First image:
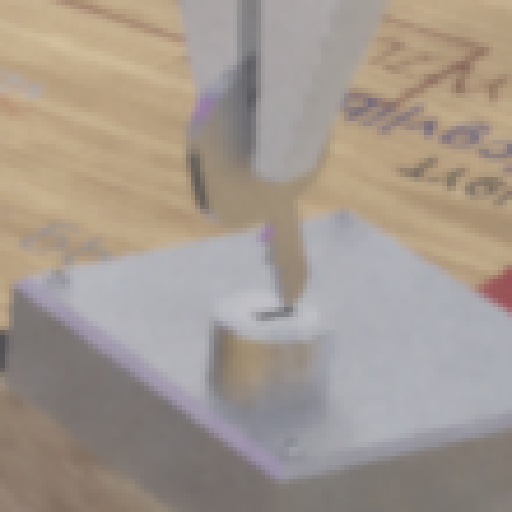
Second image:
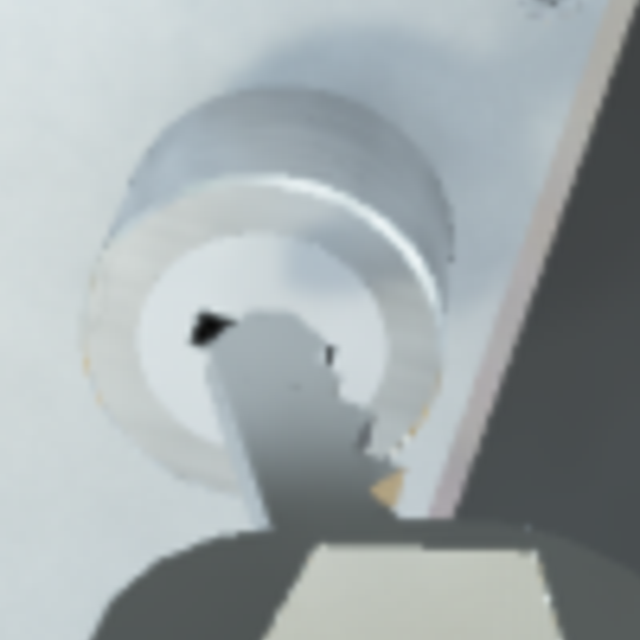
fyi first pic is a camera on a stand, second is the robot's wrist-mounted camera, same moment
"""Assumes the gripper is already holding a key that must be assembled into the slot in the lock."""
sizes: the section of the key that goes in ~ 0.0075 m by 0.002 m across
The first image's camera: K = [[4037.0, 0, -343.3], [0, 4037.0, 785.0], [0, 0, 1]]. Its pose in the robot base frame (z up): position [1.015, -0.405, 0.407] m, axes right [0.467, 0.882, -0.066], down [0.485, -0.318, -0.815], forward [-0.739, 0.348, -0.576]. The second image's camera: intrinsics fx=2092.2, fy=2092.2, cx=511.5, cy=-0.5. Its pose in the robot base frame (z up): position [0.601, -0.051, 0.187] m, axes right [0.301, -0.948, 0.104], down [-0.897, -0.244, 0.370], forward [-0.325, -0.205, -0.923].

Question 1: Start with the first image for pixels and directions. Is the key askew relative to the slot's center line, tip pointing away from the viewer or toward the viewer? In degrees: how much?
12.3 degrees away
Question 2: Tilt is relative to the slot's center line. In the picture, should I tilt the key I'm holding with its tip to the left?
Yes
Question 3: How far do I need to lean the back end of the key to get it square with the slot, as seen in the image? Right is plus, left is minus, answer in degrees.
14.5°
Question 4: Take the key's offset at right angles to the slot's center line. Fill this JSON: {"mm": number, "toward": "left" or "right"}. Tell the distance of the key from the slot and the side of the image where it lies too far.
{"mm": 2.1, "toward": "right"}
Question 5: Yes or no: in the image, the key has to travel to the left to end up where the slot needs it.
Yes
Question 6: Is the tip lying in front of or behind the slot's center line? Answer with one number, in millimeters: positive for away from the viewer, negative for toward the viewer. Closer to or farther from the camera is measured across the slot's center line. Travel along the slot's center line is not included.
-2.4
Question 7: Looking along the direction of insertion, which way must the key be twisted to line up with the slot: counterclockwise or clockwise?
clockwise
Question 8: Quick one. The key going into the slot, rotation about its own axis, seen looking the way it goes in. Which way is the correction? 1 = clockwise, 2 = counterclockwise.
1
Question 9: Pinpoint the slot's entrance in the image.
(275, 313)
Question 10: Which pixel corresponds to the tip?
(291, 300)
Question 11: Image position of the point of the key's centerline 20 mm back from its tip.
(271, 198)
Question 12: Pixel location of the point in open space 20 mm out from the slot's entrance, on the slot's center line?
(290, 199)
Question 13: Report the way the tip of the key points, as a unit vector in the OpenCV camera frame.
[0.25, 0.72, 0.64]
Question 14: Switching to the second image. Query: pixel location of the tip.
(267, 327)
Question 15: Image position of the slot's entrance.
(262, 345)
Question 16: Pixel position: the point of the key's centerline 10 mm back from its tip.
(310, 440)
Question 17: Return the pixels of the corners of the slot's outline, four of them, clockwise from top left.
(198, 308), (337, 346), (325, 382), (187, 344)
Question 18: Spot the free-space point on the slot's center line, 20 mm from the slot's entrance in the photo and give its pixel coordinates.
(211, 563)
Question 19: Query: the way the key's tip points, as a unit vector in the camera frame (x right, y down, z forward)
[-0.31, -0.41, 0.86]
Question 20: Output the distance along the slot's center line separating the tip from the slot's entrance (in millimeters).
3.7
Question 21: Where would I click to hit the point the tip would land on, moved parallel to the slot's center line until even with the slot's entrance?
(275, 294)
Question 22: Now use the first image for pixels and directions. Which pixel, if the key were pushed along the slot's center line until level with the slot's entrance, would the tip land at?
(288, 321)
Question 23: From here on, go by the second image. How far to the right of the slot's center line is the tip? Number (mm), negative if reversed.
0.0
